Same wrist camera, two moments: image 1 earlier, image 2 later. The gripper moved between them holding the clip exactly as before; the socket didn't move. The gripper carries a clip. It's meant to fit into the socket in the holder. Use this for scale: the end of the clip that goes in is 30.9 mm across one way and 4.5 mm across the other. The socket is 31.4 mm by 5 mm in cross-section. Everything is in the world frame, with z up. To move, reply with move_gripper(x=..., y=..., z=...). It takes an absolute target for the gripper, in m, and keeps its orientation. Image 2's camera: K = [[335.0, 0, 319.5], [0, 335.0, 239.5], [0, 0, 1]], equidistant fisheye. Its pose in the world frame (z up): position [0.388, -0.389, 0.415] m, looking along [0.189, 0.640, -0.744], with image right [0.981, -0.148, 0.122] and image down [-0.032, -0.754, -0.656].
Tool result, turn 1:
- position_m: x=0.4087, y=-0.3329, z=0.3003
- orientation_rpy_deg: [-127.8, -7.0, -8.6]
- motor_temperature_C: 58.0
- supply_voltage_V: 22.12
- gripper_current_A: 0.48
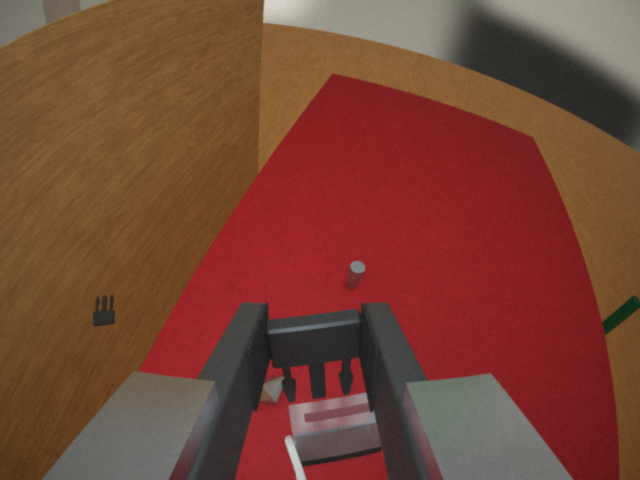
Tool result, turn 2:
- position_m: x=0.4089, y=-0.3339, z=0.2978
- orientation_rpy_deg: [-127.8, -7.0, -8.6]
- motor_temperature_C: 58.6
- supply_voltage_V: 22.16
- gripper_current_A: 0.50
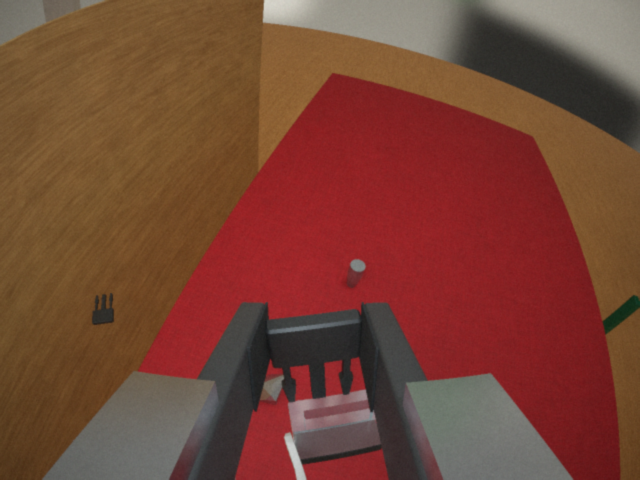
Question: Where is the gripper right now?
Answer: x=0.4089, y=-0.3339, z=0.2978
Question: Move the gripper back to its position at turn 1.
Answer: move_gripper(x=0.4087, y=-0.3329, z=0.3003)
